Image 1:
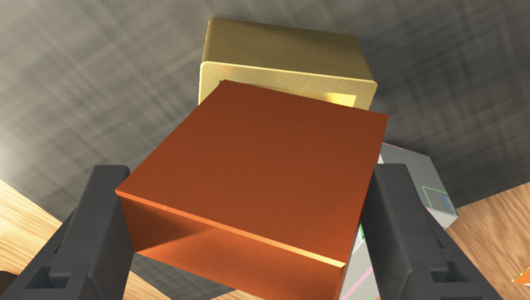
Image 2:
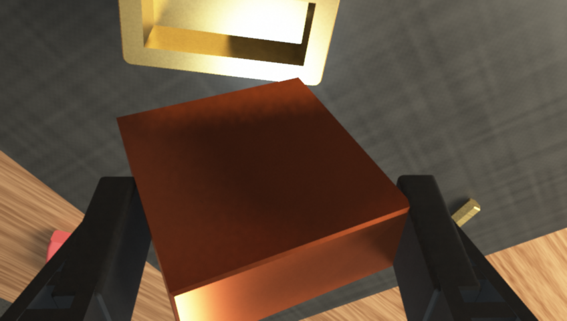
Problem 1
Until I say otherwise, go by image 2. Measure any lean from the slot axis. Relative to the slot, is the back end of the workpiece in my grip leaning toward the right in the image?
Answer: Yes
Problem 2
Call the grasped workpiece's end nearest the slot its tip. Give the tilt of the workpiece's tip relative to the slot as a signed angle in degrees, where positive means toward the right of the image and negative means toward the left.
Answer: -23°
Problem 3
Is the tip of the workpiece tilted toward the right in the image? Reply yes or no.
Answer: no
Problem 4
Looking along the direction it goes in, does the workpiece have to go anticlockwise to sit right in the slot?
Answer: No
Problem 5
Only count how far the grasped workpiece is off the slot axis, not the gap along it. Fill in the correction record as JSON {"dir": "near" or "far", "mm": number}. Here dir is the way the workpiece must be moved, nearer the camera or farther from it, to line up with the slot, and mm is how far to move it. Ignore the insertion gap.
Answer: {"dir": "near", "mm": 16}
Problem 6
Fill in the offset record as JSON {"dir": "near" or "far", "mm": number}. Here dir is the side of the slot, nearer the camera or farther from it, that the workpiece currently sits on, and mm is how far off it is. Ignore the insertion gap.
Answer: {"dir": "far", "mm": 16}
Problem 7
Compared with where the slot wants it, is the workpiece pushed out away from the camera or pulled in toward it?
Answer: Pushed out
